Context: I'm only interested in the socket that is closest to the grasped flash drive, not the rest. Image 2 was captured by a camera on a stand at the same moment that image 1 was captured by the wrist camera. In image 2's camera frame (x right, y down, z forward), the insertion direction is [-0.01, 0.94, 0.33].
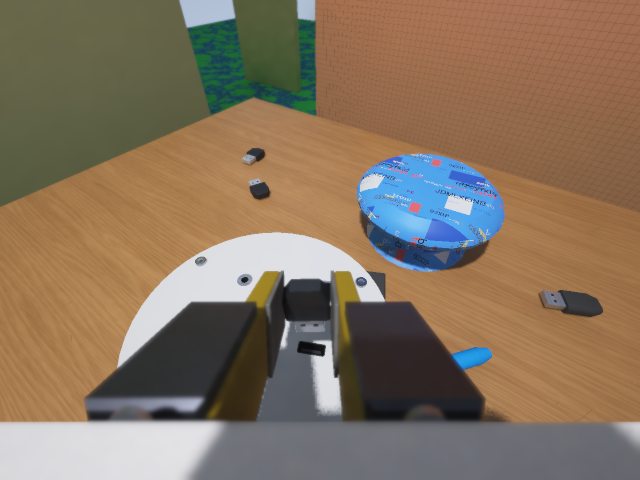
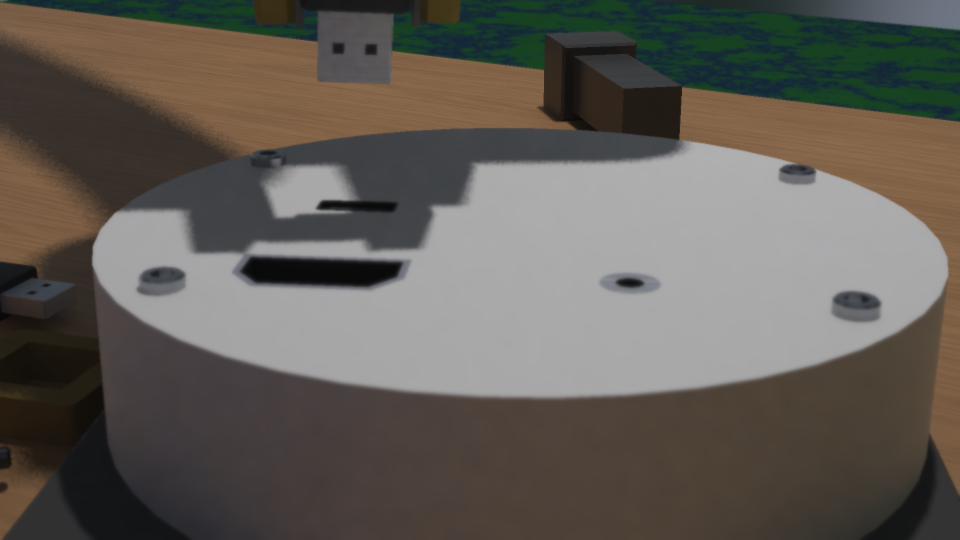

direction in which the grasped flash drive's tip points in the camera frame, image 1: [0.05, 0.72, 0.69]
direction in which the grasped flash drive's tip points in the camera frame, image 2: [-0.05, 0.93, 0.37]
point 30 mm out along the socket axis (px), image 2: (353, 28)
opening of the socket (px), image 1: (311, 348)
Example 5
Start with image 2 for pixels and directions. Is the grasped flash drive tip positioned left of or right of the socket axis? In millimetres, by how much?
left, 0.1 mm
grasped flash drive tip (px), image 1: (310, 327)
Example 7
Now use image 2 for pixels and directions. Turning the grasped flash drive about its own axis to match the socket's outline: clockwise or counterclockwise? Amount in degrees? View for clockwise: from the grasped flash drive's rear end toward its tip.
clockwise, 9°
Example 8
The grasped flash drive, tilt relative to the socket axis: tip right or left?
left
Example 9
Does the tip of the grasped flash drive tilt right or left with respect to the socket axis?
left
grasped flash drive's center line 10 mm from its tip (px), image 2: (355, 19)
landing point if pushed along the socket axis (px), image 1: (311, 348)
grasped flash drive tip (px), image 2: (354, 80)
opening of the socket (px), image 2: (357, 206)
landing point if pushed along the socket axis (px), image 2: (356, 206)
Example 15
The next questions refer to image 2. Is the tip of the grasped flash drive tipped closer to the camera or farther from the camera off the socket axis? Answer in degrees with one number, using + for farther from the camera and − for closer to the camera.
2
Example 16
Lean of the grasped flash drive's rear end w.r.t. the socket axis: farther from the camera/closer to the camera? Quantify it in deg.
closer, 2°
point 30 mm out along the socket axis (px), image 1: (309, 317)
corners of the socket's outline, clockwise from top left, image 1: (299, 341), (325, 345), (323, 356), (297, 351)
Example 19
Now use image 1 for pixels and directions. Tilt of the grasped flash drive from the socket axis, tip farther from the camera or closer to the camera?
closer
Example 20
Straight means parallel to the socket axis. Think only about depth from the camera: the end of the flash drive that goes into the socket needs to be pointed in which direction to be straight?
Away from the camera
